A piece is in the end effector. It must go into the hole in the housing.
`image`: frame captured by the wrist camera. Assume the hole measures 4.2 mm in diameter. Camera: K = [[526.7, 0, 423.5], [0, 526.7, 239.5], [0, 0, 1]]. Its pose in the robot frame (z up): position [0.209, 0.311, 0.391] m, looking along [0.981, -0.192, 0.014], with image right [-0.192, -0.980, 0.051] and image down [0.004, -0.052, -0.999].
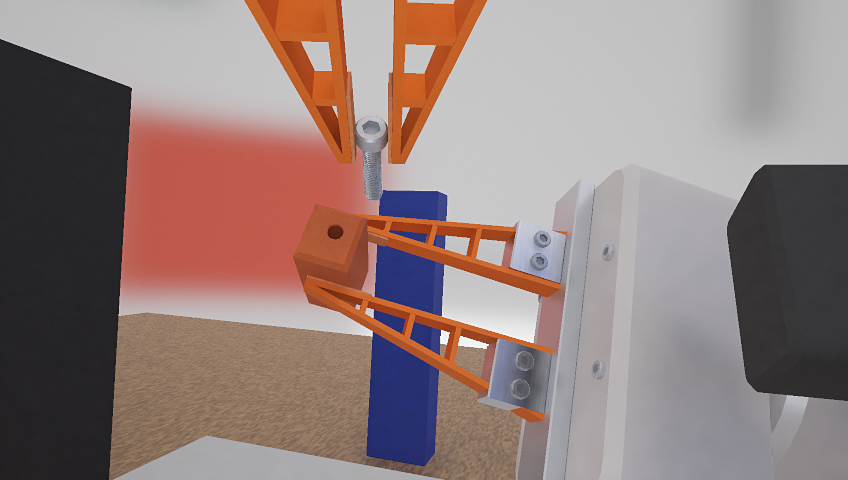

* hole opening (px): (335, 231)
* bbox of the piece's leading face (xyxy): [364, 186, 382, 201]
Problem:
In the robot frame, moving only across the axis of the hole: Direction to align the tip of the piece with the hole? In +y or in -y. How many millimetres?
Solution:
10.3 mm +y
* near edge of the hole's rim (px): (335, 238)
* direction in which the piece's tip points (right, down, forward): [-0.07, 0.44, 0.90]
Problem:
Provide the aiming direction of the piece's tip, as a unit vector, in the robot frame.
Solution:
[0.89, -0.13, -0.43]
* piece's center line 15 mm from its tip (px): (372, 154)
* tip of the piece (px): (373, 193)
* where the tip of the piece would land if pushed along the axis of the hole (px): (373, 243)
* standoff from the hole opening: 26.0 mm
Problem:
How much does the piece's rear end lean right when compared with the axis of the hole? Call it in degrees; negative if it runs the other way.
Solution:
-1.0
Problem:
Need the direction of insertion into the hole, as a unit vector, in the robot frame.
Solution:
[0.90, -0.11, -0.42]
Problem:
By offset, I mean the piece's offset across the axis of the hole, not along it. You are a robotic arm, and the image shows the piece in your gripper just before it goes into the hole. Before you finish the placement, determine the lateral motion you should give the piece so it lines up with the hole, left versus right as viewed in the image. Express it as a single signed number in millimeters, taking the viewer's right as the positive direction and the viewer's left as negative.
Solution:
-10.0 mm
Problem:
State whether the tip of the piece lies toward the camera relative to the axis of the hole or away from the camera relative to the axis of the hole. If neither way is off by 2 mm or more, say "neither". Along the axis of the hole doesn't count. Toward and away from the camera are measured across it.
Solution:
toward
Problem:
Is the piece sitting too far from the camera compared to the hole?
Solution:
No
